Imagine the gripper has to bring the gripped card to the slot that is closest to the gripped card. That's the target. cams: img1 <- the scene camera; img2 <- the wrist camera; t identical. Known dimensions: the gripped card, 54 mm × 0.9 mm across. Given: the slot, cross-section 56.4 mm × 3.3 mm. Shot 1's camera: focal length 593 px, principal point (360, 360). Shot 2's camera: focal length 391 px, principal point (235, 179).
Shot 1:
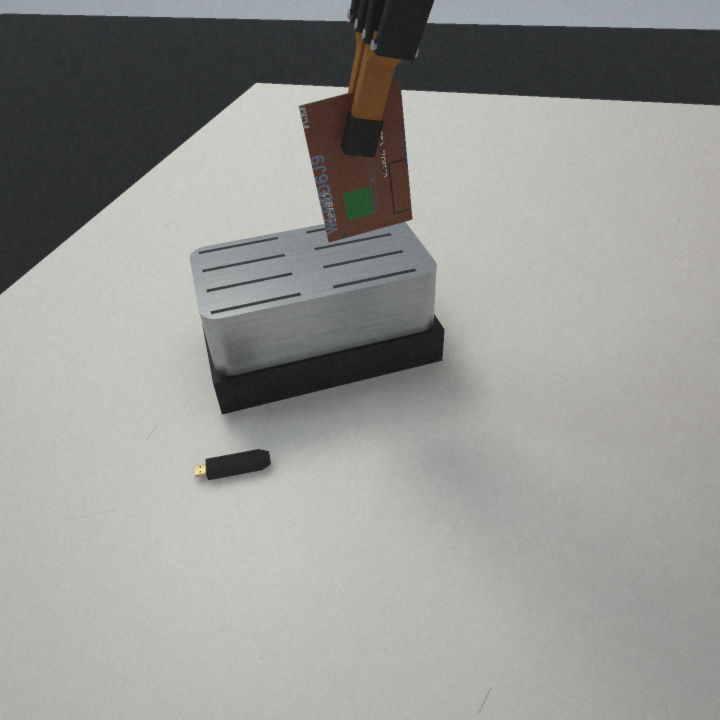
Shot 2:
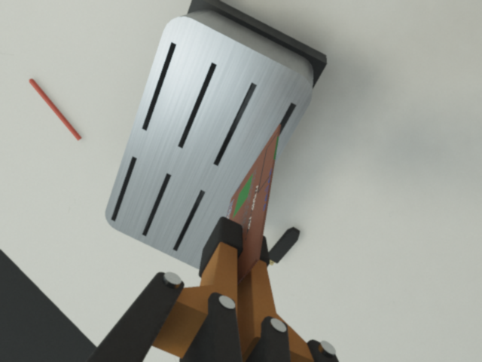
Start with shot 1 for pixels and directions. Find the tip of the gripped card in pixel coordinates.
(370, 230)
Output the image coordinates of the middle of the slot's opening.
(375, 278)
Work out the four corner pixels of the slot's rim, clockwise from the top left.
(332, 285), (415, 268), (416, 270), (333, 288)
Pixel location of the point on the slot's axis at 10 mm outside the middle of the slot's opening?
(374, 265)
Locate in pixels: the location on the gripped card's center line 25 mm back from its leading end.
(365, 196)
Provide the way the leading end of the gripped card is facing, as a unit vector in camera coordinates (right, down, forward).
[0.14, 0.66, 0.74]
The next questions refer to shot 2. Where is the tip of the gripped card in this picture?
(254, 164)
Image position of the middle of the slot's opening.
(270, 145)
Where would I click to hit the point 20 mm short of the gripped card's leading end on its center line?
(248, 187)
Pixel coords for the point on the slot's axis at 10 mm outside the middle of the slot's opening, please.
(269, 152)
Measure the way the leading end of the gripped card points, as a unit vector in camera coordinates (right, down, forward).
[0.17, -0.59, 0.79]
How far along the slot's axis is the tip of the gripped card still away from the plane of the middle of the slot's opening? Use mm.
31.3 mm
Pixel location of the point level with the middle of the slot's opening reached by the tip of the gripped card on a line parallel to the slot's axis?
(262, 141)
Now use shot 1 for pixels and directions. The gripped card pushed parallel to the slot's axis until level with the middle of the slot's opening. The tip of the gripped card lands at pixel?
(372, 273)
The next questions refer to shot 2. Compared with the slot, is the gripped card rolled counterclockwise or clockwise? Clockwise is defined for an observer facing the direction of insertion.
Clockwise
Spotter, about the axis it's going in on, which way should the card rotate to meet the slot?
Counterclockwise
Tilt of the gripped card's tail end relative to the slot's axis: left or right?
Right
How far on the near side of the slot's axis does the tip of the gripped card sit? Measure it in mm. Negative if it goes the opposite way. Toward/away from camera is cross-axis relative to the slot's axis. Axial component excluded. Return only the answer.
0.9
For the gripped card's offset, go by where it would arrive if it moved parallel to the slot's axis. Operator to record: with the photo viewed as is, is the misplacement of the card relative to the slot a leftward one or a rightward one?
Leftward
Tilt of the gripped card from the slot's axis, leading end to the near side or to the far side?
Near side
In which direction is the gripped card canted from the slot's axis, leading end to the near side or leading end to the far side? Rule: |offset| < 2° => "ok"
Near side
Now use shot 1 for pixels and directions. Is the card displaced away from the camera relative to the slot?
Yes
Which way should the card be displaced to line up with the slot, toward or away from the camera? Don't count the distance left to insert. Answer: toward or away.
toward
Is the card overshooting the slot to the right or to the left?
left
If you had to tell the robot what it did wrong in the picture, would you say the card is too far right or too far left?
I'd say it's too far left.
